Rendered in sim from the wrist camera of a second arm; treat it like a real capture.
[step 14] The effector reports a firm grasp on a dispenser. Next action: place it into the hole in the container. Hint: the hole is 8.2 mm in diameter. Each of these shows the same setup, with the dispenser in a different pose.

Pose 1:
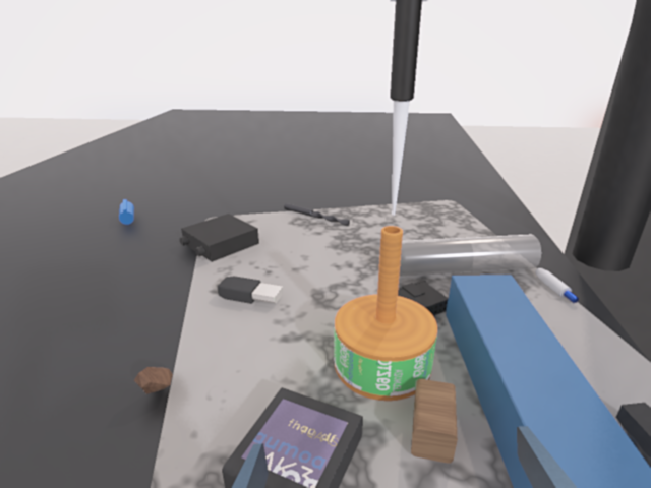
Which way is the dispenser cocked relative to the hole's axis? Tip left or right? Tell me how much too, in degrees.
0 deg

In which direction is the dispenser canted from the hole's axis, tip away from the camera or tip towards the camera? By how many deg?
0 deg

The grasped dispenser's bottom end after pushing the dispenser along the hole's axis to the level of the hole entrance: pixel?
(392, 229)

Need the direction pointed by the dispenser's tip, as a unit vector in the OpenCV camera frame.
[0.00, 0.88, 0.47]

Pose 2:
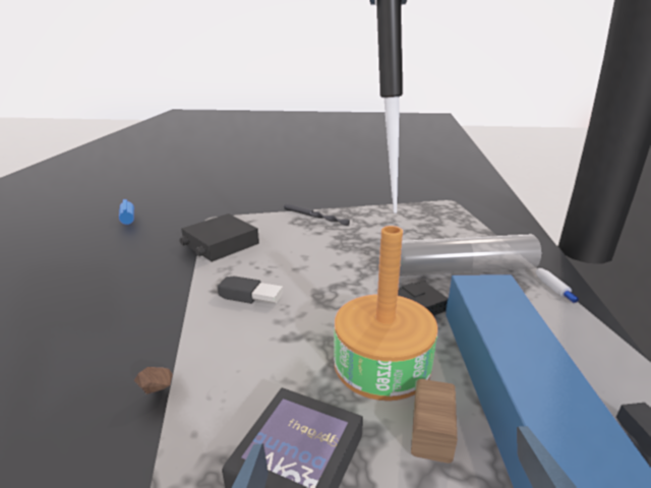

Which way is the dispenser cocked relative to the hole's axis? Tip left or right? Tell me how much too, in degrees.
Right, 6 deg

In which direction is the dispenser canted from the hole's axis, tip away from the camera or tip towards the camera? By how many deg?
Towards, 8 deg

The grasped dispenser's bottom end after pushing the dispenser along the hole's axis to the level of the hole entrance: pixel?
(393, 228)

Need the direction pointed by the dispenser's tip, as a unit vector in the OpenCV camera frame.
[0.08, 0.94, 0.34]
